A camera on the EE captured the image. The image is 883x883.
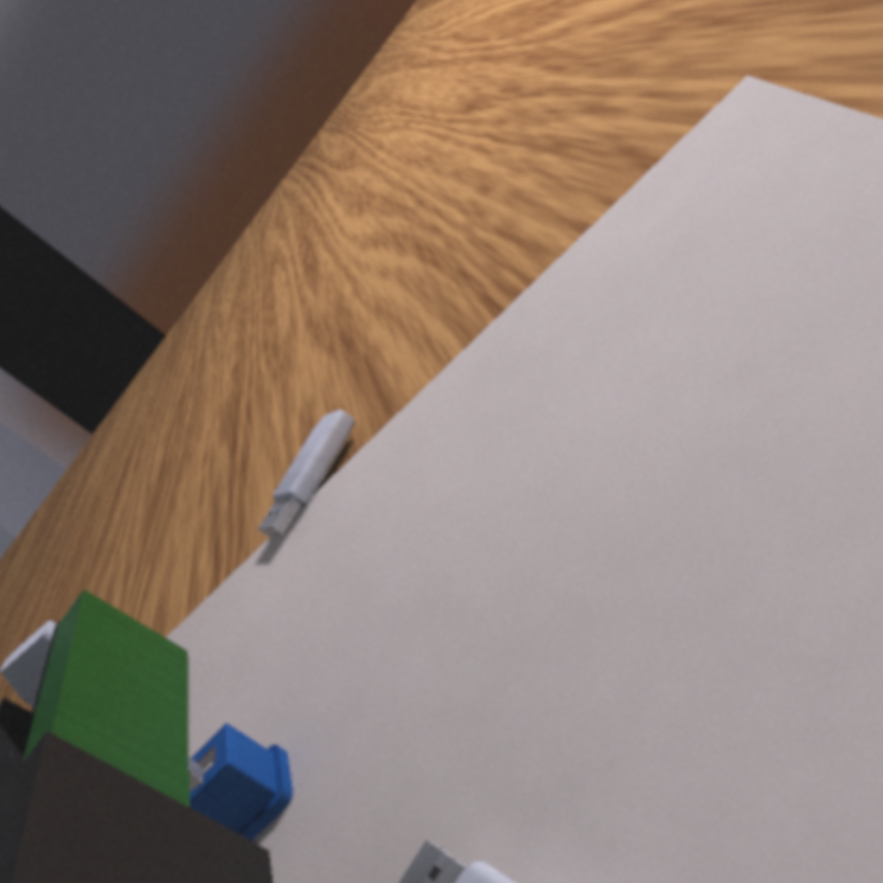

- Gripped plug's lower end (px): (183, 791)
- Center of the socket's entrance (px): (195, 773)
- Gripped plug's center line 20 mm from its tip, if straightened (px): (104, 743)
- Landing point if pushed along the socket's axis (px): (193, 798)

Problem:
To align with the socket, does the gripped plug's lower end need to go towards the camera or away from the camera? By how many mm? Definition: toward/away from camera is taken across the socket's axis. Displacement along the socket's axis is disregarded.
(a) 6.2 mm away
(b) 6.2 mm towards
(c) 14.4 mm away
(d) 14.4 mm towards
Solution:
a

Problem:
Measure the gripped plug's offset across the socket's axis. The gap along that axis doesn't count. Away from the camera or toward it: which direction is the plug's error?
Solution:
Toward the camera.

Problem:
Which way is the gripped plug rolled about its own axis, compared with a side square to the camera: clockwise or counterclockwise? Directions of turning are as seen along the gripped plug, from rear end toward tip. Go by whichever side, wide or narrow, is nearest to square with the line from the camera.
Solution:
Clockwise

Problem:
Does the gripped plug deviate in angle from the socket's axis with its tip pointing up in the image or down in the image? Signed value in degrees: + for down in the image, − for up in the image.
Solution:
10

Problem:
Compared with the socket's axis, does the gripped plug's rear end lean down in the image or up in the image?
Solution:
Up
